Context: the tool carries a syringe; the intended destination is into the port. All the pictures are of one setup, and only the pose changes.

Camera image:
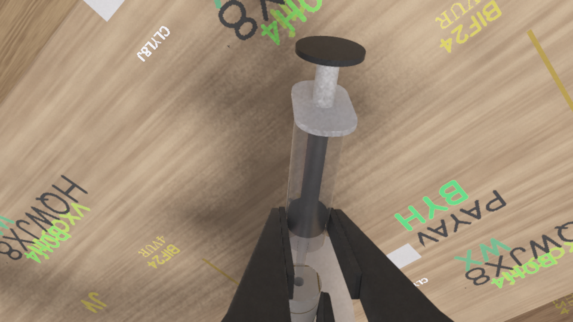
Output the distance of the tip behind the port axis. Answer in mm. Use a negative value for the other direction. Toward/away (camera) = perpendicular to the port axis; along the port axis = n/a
1

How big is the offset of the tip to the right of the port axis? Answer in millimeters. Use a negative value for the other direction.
0
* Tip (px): (299, 273)

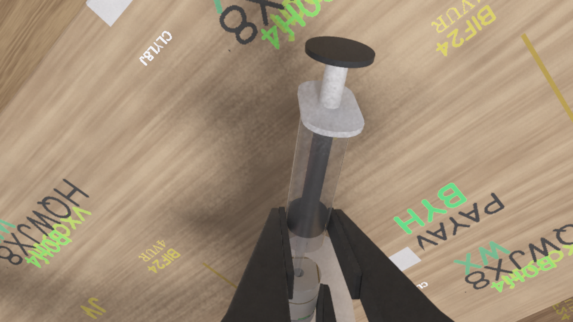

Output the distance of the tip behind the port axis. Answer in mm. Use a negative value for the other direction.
-3

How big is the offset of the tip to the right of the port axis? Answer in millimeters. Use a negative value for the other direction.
-1
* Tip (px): (295, 273)

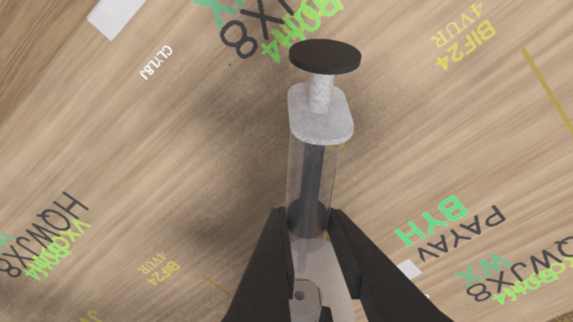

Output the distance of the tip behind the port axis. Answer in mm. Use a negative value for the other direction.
5

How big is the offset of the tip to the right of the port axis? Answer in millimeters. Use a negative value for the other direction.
-1
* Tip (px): (300, 270)

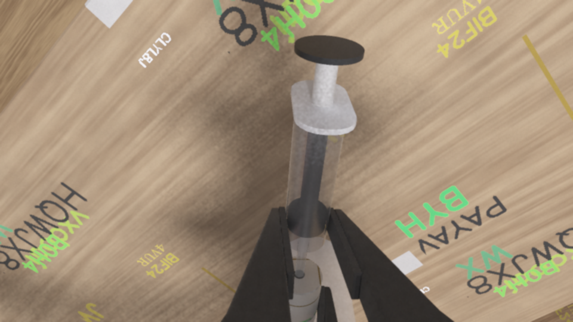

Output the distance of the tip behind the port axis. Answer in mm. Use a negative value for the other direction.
0

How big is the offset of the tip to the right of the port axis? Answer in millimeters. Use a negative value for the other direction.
0
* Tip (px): (299, 273)
